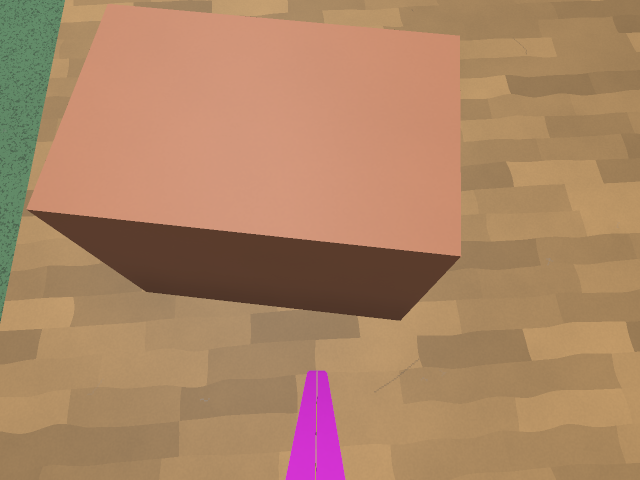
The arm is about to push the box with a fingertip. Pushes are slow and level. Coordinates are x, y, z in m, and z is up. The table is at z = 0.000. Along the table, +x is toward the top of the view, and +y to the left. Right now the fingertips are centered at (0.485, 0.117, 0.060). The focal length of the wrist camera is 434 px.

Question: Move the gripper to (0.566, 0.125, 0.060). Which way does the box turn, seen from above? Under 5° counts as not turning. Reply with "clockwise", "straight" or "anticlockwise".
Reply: anticlockwise

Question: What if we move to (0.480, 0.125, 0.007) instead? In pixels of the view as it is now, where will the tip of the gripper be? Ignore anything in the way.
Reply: (293, 402)

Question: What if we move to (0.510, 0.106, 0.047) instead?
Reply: (355, 284)
